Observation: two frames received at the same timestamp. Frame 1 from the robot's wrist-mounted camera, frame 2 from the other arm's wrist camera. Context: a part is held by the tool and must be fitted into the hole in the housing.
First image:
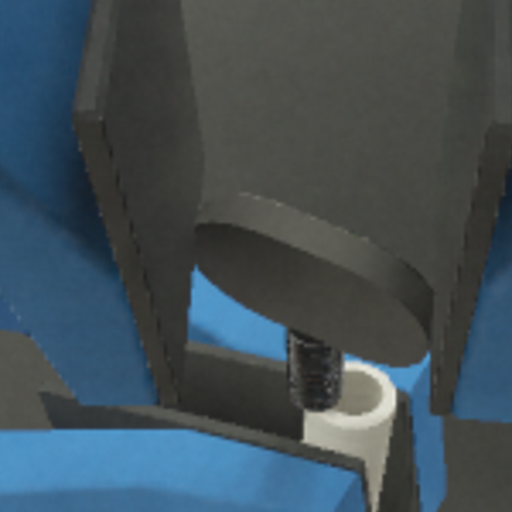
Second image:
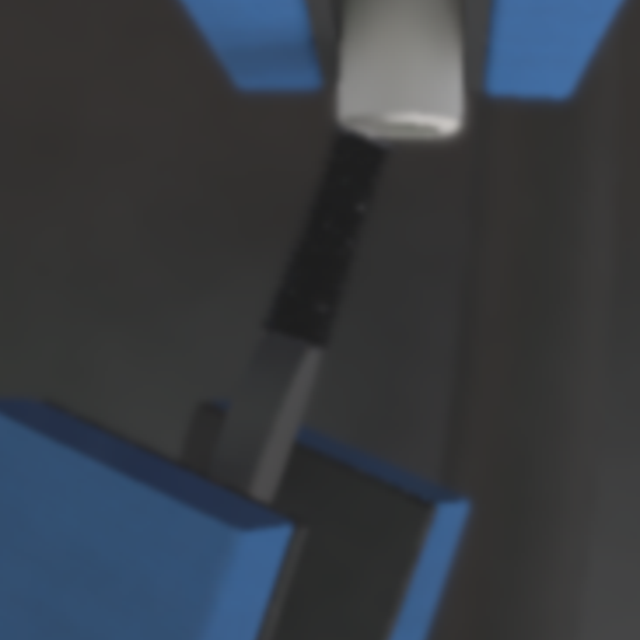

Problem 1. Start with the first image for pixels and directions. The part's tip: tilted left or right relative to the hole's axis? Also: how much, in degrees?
2 deg right
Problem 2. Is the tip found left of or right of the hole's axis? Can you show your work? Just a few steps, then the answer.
Tip at [315, 389], hole at [352, 391]
Gap along the axis ≈ 0.9 mm
Pushed straight in, it lands at [315, 395]
Its miss has a component of 36.4 px left
Scale that way ≈ 11.02 px/mm
Offset = 36.4 / 11.02 = 3.3 mm
Final answer: left
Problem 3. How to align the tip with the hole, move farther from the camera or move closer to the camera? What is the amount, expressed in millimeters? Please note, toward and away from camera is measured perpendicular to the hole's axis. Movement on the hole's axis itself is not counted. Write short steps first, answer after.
The first image: tip at [315, 389], hole at [352, 391]
The second image: tip at [365, 134], hole at [399, 128]
Let g be the gap along the axis, d the offset away from the first image's camera, and s the offset to the right in the first image
s ≈ -3.3 mm
In the first image it looks -0.2 mm out along the axis: 0.66 g + 0.75 d + 0.02 s = -0.2
In the second image it looks 0.5 mm out along the axis: 0.99 g - 0.06 d + 0.13 s = 0.5
Solving: g = 0.9 mm, d = -1.0 mm
Final answer: 1.0 mm farther
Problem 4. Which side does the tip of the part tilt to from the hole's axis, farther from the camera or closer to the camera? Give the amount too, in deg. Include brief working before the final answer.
If it were straight, the part would be seen about 41° from end-on
It's seen about 23° from end-on
Its rear end leans 41 - 23 = 18° closer to the camera, so its tip points farther from the camera
Final answer: 18 deg farther
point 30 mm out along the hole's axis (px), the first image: [388, 136]
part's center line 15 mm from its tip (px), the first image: [314, 316]
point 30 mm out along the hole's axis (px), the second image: [385, 568]
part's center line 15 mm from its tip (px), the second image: [290, 348]
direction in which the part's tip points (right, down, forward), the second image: [0.34, -0.90, -0.27]
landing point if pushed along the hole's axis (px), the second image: [366, 121]
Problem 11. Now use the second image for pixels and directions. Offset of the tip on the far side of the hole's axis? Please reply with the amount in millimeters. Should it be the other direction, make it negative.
-2.6
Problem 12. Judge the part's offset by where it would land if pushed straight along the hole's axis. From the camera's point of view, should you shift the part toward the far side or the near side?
The far side
